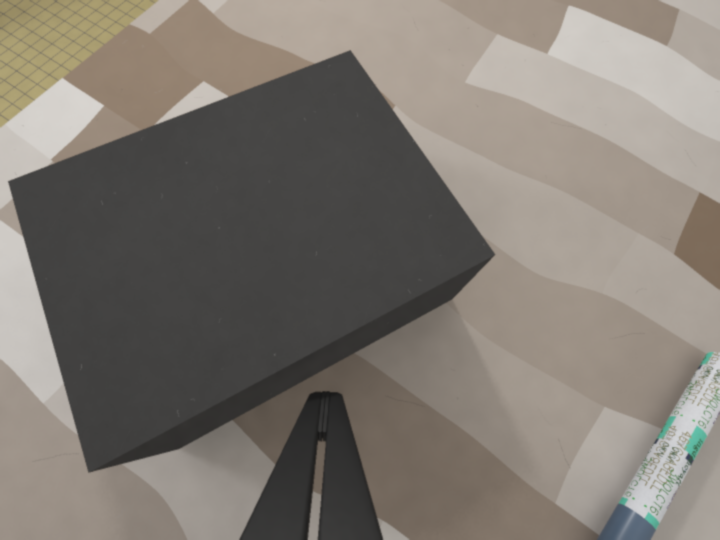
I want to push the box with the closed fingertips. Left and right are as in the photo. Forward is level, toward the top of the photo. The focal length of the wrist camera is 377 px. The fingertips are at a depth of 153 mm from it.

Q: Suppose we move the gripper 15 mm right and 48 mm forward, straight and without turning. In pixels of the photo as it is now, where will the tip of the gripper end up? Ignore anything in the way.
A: (362, 283)

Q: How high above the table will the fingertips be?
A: 55 mm

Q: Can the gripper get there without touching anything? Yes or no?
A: No

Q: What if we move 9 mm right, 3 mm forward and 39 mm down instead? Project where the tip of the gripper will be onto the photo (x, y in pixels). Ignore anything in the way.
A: (347, 391)

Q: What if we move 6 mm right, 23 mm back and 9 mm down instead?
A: (340, 456)
